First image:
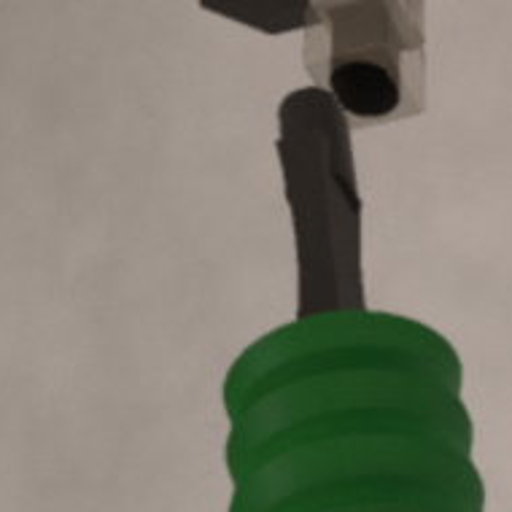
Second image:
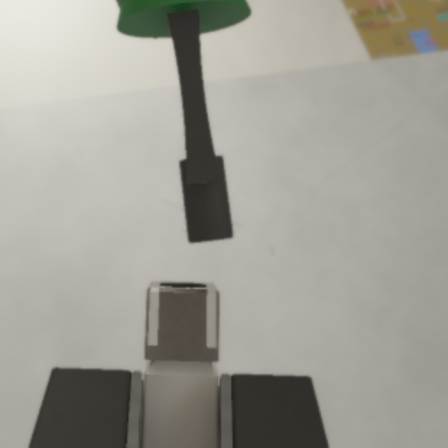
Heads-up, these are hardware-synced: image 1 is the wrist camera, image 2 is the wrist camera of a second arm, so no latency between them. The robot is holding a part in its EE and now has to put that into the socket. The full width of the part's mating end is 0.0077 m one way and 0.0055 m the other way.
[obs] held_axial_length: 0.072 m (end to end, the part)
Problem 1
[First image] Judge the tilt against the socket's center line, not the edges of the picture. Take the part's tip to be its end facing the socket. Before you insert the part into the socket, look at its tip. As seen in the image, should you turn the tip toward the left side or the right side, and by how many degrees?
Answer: The right side, 7.8 degrees
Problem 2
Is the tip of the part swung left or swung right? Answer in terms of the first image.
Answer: It's swung left.
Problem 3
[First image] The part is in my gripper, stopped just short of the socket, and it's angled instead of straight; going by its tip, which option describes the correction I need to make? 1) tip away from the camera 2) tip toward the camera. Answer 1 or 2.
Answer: 2
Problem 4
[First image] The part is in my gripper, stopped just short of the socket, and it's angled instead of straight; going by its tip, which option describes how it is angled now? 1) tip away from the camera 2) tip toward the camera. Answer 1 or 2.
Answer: 1
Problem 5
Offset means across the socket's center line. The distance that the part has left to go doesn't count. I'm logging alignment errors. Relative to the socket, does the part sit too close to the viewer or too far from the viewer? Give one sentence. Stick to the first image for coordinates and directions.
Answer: It sits too close to the viewer.
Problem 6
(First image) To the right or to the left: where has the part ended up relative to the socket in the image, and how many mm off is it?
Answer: To the left, 4.6 mm
